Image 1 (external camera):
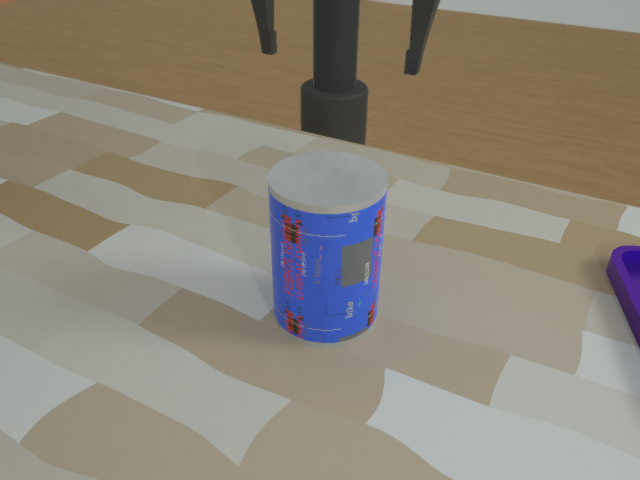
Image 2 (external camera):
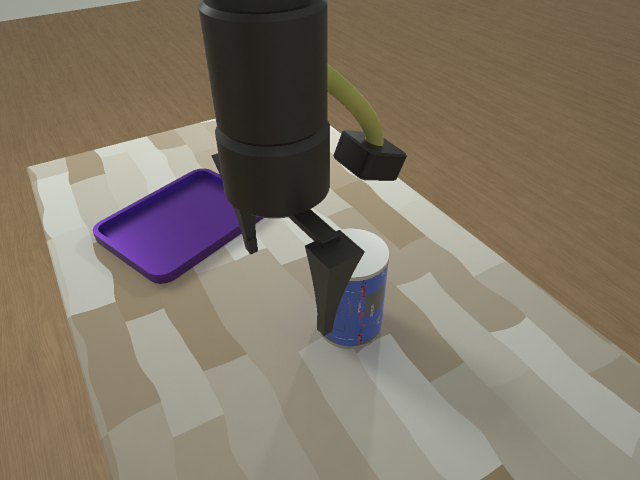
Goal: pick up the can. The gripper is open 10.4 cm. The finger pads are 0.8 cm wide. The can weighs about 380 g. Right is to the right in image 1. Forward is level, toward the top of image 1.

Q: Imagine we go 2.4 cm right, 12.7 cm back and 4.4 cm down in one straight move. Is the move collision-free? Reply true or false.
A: false
